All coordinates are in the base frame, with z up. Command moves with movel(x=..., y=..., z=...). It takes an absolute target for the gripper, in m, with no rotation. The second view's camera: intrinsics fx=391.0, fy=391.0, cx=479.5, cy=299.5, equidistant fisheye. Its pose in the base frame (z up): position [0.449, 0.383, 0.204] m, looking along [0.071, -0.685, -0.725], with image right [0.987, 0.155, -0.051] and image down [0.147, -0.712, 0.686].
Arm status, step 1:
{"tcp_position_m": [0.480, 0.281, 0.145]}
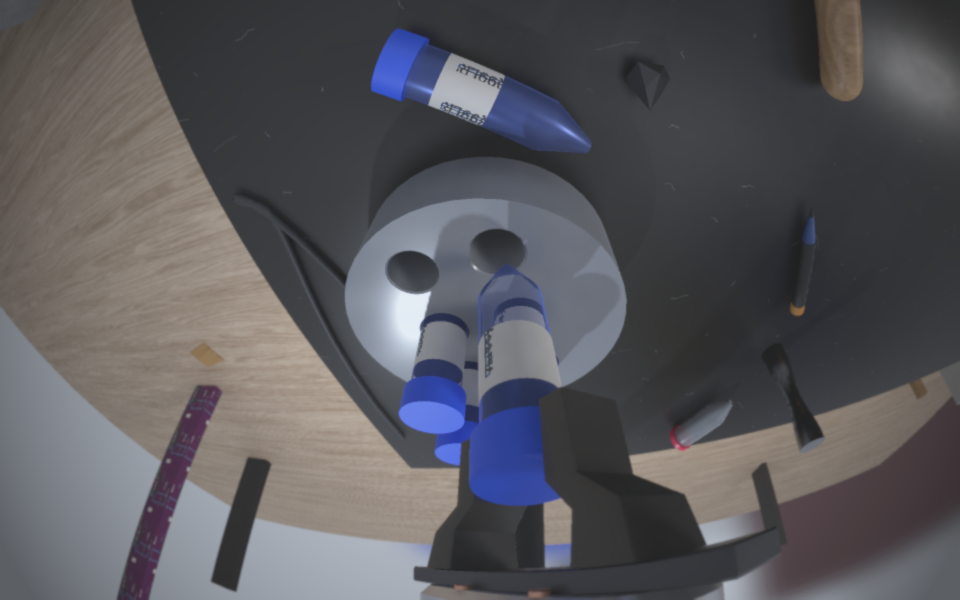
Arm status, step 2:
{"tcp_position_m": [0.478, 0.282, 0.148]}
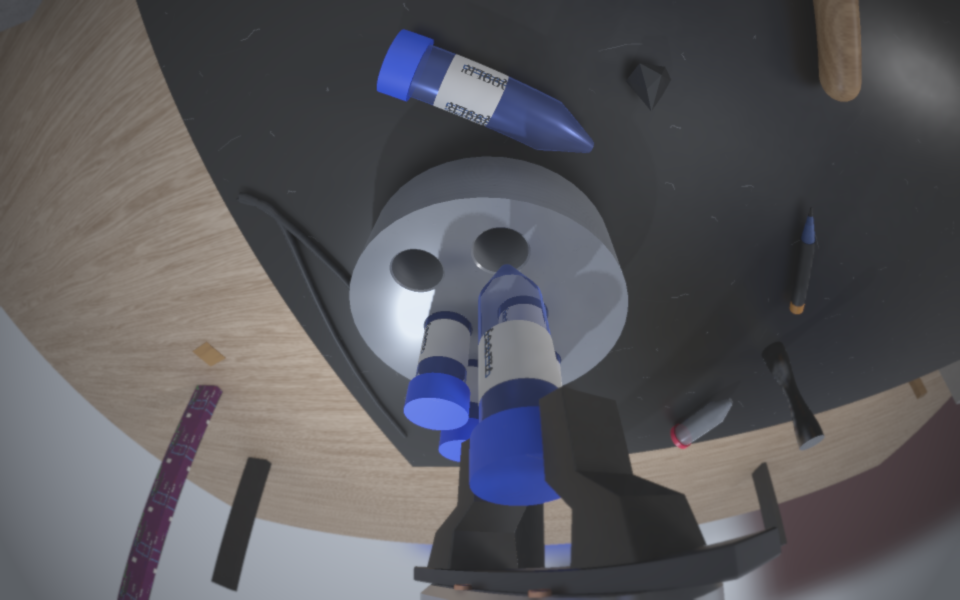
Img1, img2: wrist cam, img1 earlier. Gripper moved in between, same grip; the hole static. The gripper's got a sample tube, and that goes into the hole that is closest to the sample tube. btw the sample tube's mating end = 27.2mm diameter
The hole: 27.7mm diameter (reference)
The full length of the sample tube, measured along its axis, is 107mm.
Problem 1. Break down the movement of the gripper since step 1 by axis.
[-0.002, 0.001, 0.003]
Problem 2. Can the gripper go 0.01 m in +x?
movel(x=0.488, y=0.282, z=0.148)
